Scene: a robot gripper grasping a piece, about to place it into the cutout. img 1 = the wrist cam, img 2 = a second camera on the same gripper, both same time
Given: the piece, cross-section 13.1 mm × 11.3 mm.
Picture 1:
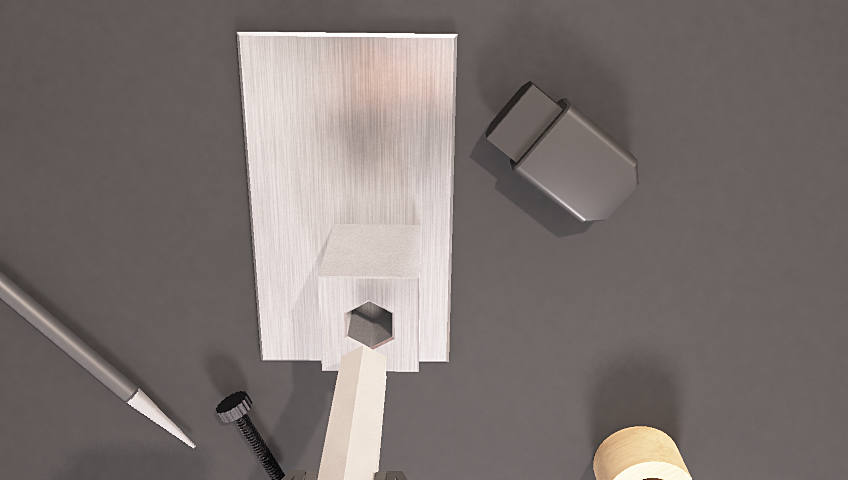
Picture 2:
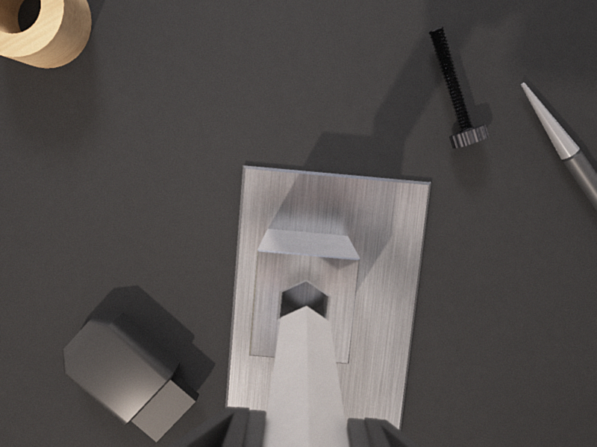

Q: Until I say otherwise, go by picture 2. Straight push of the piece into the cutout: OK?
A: Yes. It's lined up and straight, so guide it straight in.
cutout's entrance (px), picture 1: x=369, y=325
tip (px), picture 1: x=363, y=367
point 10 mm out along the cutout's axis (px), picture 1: x=367, y=343
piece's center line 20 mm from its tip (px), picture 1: x=357, y=412
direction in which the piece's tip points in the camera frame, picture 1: [0.00, -0.37, 0.93]
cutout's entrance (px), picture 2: x=303, y=308
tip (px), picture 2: x=304, y=333
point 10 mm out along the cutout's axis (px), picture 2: x=303, y=319
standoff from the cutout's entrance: 21.6 mm
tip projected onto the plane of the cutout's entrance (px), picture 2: x=304, y=306
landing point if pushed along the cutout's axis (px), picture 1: x=369, y=327
